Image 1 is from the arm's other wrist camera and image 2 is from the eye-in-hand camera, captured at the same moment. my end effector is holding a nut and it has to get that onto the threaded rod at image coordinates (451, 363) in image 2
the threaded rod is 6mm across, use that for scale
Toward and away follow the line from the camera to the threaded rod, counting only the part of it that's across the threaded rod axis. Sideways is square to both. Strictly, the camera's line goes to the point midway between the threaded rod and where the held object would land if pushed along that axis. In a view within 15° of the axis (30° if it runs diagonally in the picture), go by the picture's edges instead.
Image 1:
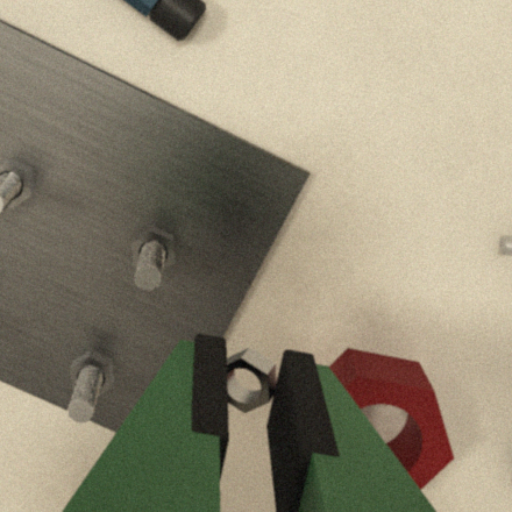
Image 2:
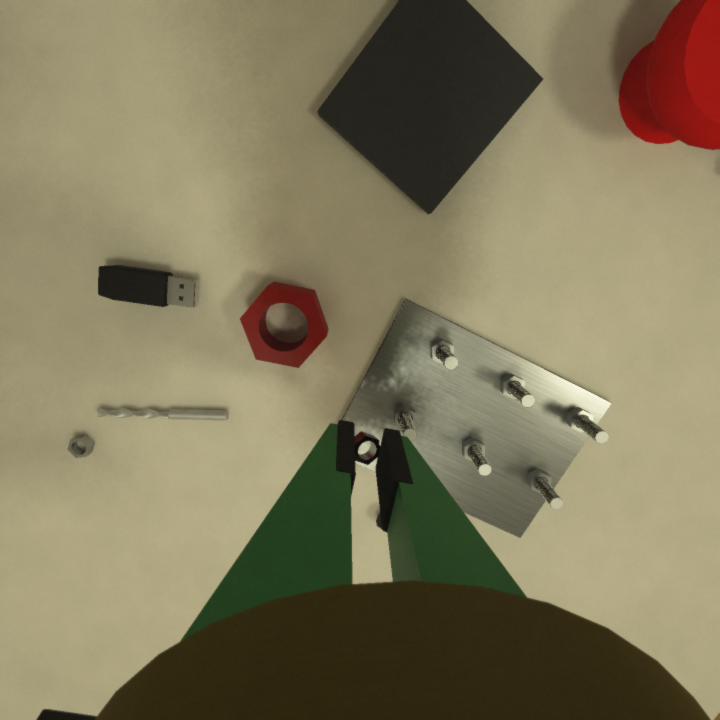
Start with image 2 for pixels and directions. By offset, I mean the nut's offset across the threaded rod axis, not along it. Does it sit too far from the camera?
Yes.
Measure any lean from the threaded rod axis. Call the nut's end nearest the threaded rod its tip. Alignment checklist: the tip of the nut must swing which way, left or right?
right
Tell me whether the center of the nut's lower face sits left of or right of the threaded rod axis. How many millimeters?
Left, 42.6 mm
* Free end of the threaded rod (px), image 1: (80, 411)
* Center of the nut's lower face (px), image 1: (251, 373)
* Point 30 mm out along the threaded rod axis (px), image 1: (57, 483)
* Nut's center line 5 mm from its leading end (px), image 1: (243, 385)
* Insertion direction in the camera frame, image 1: [0.00, -0.26, 0.97]
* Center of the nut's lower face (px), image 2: (361, 445)
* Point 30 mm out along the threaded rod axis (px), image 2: (469, 385)
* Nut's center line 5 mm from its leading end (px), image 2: (367, 450)
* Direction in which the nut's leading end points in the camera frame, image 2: [-0.35, -0.20, 0.91]
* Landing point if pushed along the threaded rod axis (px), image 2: (360, 415)
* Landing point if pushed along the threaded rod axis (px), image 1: (246, 316)
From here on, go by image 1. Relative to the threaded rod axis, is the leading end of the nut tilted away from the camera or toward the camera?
Toward
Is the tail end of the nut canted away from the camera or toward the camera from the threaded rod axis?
Away
